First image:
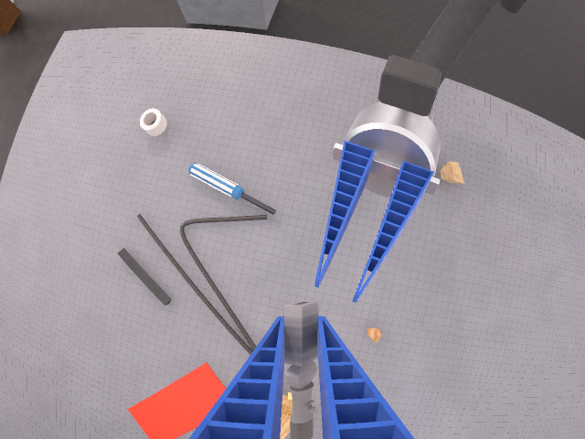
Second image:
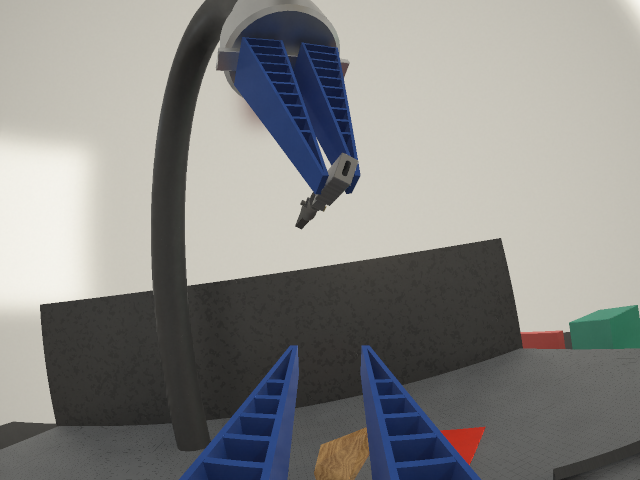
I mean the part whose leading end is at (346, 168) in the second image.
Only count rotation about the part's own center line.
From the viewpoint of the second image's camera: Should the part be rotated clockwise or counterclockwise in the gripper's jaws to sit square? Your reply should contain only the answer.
counterclockwise
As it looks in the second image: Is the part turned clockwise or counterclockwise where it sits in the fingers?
clockwise
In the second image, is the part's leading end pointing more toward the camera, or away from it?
toward
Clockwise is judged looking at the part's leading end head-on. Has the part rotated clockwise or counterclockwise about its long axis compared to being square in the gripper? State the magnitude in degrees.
30 deg clockwise
